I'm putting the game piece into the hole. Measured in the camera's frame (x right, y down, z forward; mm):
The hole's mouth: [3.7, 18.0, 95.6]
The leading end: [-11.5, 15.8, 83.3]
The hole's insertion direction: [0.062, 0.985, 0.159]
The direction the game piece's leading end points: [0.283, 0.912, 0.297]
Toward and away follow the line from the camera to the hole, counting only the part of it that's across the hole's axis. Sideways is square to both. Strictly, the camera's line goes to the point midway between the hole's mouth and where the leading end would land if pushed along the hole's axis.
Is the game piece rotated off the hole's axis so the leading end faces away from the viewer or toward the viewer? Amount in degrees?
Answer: away, 8°

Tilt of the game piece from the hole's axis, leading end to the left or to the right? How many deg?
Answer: right, 13°

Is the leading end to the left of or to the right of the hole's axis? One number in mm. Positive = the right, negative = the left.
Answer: -16

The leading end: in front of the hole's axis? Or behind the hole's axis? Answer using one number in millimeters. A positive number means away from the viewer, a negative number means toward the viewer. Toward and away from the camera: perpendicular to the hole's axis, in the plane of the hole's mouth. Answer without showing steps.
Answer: -11
